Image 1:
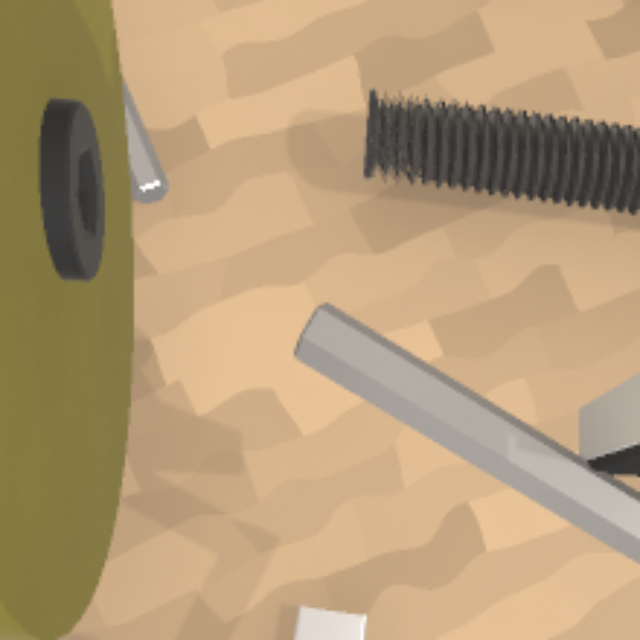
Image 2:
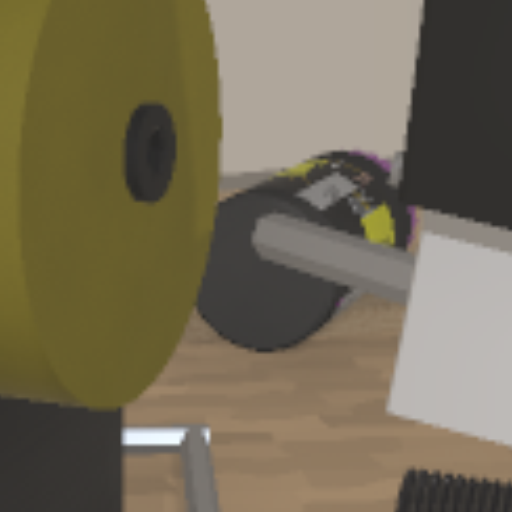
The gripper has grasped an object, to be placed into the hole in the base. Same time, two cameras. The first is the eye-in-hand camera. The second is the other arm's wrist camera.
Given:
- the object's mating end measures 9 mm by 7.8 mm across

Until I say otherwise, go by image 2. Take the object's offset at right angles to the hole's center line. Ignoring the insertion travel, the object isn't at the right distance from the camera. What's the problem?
It's too close to the camera.

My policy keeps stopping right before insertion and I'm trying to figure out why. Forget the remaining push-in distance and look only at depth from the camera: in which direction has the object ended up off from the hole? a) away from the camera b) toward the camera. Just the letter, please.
b

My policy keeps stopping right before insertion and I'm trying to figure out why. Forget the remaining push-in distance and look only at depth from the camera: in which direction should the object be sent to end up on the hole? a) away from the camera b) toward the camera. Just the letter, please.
a

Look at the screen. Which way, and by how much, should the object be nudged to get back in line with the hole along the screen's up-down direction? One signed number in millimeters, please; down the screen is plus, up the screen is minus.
-14.4 mm

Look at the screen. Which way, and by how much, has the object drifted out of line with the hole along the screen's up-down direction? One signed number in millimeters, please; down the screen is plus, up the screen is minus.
+14.4 mm

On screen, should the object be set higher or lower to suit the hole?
higher

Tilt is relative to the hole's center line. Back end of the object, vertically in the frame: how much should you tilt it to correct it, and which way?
8.5°, up

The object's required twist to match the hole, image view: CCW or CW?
CW

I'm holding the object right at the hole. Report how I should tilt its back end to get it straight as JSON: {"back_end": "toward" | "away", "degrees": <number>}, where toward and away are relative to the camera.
{"back_end": "away", "degrees": 26.9}
